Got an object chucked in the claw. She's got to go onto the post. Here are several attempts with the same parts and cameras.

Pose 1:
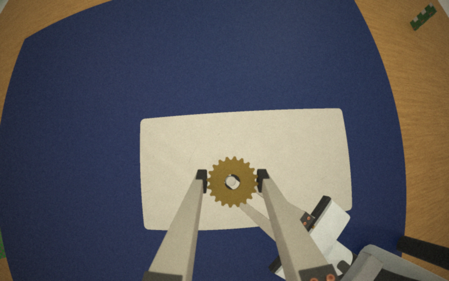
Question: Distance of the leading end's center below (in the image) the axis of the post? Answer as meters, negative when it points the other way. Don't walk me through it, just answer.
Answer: 0.000
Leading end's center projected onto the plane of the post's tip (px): (230, 181)
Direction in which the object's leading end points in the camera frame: [0.00, 0.19, 0.98]

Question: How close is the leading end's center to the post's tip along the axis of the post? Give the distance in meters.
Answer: Hard to tell from nearly end-on: probably 0.008 to 0.029 m. A look from the side would settle it.

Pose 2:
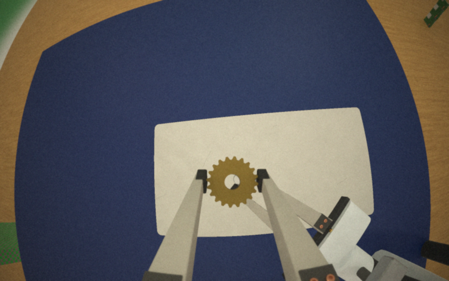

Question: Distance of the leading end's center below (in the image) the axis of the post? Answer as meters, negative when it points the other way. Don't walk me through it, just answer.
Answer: 0.003
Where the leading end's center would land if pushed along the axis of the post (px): (233, 182)
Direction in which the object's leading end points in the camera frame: [0.00, 0.19, 0.98]

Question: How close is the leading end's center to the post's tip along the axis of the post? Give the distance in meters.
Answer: Hard to tell from nearly end-on: probably 0.000 to 0.017 m. A look from the side would settle it.

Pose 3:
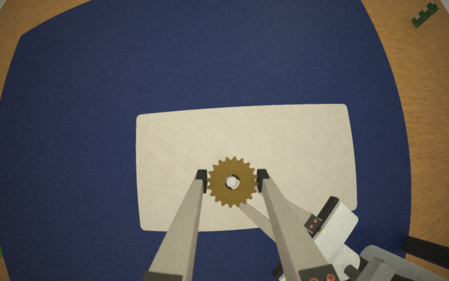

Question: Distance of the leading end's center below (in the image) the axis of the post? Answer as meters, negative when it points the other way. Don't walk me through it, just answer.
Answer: 0.000
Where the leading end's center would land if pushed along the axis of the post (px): (231, 181)
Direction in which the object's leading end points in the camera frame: [-0.01, 0.18, 0.98]

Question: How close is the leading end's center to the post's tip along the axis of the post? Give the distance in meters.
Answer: Hard to tell from nearly end-on: probably 0.000 to 0.008 m. A look from the side would settle it.

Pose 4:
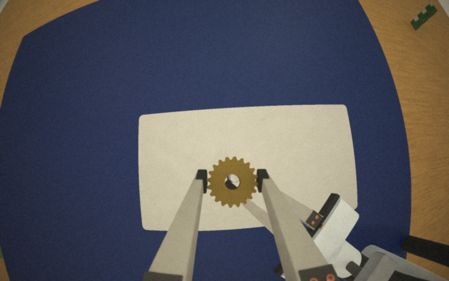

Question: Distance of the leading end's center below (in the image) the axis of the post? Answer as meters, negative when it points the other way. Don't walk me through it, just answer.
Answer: 0.004
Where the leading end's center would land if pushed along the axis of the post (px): (231, 181)
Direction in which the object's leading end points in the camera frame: [-0.05, 0.18, 0.98]

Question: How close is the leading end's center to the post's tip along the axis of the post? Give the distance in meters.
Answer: Hard to tell from nearly end-on: probably 0.000 to 0.012 m. A look from the side would settle it.

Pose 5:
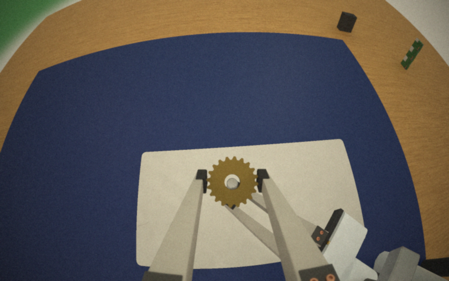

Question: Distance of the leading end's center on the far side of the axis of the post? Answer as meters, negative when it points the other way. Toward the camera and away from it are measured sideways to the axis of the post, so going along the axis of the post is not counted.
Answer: -0.002
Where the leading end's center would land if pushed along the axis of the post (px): (231, 184)
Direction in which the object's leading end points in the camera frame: [0.00, 0.19, 0.98]

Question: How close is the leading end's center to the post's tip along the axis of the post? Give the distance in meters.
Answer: Hard to tell at this size: probably 0.000 to 0.013 m. A closer look would settle it.

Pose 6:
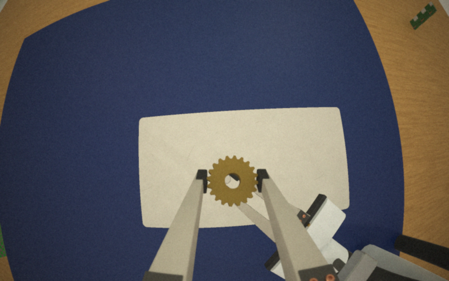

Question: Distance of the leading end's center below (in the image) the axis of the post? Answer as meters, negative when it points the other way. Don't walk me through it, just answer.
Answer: 0.002
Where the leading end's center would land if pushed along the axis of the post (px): (230, 180)
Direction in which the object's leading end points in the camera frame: [-0.06, 0.32, 0.94]

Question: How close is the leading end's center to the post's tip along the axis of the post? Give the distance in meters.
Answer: Hard to tell from nearly end-on: probably 0.012 to 0.033 m. A look from the side would settle it.

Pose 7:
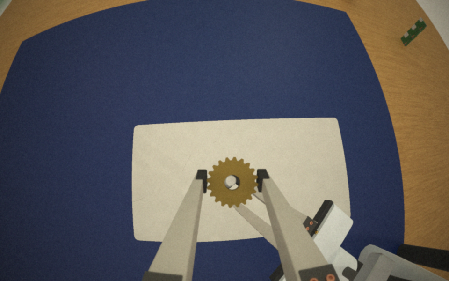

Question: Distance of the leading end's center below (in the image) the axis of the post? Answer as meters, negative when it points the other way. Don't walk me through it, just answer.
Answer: 0.002
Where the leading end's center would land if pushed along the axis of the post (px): (230, 182)
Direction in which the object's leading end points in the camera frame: [0.00, 0.13, 0.99]

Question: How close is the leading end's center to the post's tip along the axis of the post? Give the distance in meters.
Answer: Hard to tell from nearly end-on: probably 0.000 to 0.015 m. A look from the side would settle it.

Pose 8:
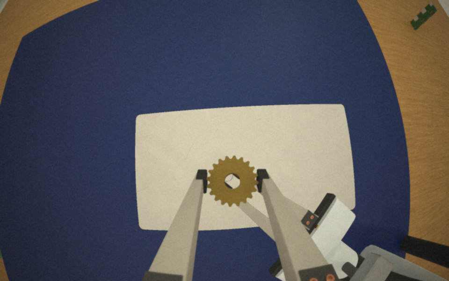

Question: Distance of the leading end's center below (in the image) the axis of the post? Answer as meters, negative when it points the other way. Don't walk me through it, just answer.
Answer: 0.005
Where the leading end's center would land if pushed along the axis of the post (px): (231, 181)
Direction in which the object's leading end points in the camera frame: [0.05, 0.30, 0.95]

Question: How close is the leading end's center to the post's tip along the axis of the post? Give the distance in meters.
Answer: Hard to tell from nearly end-on: probably 0.000 to 0.012 m. A look from the side would settle it.
